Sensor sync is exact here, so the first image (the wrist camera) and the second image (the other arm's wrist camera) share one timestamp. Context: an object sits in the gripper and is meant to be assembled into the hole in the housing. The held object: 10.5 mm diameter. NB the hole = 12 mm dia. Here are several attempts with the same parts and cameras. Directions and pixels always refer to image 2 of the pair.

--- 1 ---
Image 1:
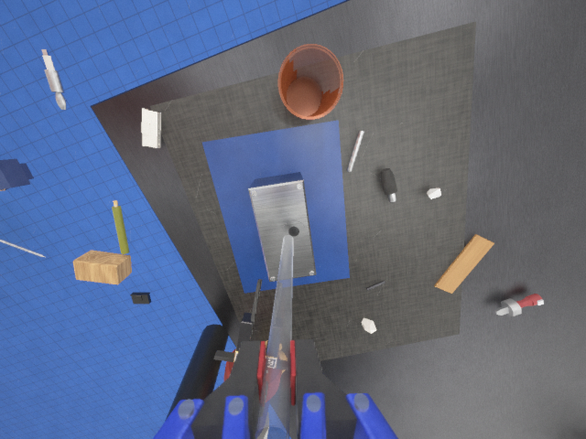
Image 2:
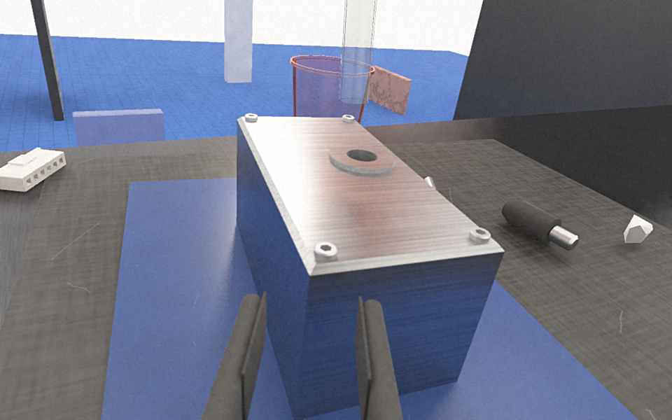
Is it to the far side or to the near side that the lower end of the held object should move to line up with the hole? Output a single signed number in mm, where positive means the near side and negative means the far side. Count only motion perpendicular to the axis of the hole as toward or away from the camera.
-1.7
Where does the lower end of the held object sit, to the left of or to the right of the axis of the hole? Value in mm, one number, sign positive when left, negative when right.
6.1
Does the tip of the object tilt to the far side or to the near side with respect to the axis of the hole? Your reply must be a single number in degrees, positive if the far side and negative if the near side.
-3
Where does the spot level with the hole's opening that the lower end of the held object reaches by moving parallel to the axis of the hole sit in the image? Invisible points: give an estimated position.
(346, 154)

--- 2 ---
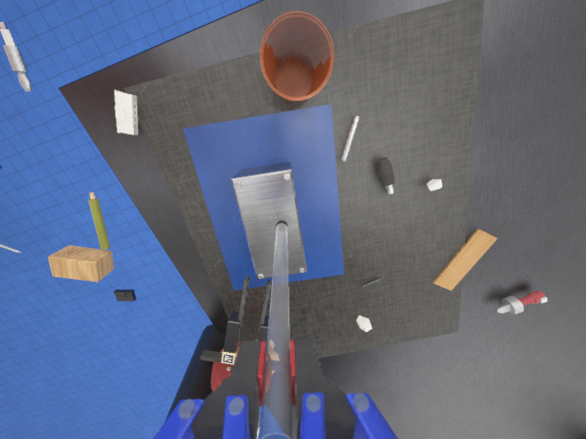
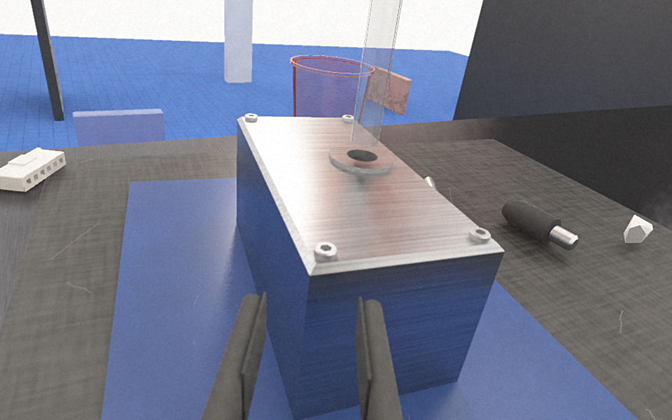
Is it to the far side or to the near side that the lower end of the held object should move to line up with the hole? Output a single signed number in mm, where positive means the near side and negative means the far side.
0.0
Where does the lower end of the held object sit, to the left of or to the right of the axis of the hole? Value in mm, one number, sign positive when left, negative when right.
0.0
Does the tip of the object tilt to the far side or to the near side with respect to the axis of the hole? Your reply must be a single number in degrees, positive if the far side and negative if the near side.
0
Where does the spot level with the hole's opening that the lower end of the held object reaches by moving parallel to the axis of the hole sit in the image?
(362, 155)

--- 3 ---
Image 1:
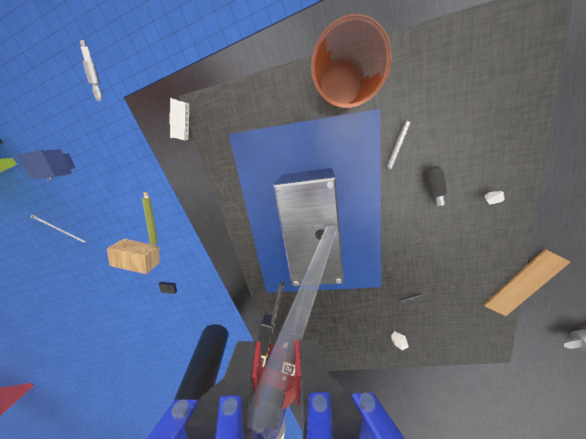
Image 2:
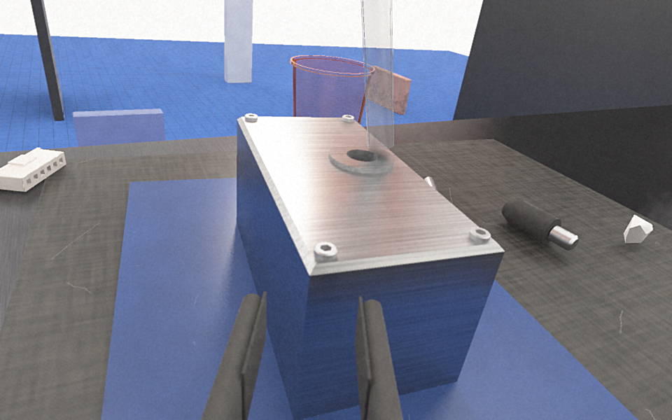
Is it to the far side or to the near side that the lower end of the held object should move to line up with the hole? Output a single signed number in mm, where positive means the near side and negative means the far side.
8.7
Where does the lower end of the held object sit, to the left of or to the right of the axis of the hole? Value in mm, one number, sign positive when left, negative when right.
-6.5
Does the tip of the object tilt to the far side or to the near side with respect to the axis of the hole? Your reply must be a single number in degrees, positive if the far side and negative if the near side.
4
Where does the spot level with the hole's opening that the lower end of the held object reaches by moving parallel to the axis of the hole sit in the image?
(379, 150)
